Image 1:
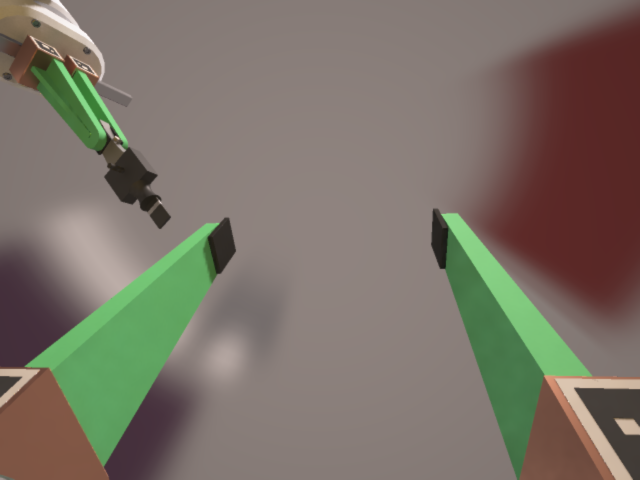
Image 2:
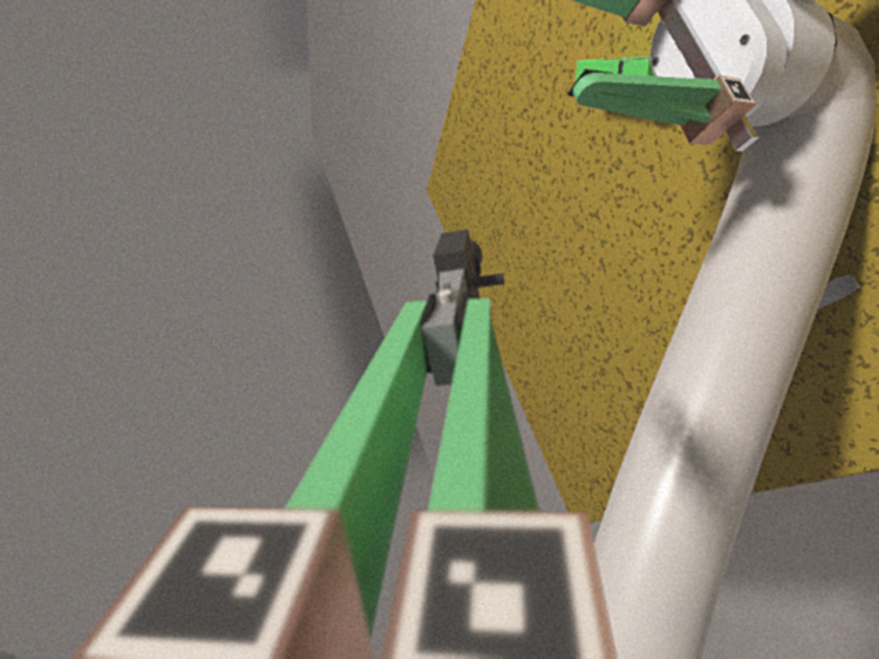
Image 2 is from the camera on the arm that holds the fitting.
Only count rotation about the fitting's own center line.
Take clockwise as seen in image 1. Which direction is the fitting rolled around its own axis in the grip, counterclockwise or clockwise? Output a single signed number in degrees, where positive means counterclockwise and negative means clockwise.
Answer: -6
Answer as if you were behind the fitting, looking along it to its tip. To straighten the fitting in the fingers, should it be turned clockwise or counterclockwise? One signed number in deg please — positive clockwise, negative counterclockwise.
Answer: +6
